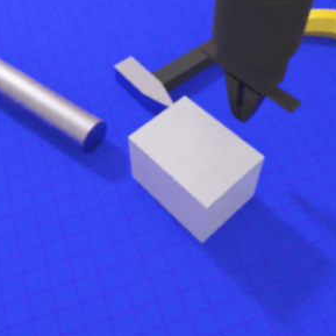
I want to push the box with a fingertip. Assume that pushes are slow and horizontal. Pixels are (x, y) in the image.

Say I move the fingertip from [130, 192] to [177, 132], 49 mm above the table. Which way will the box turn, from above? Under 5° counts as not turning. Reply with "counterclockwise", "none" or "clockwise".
clockwise

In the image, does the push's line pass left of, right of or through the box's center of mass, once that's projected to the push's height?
Left of it

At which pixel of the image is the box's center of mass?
[193, 167]

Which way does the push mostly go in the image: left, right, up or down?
up
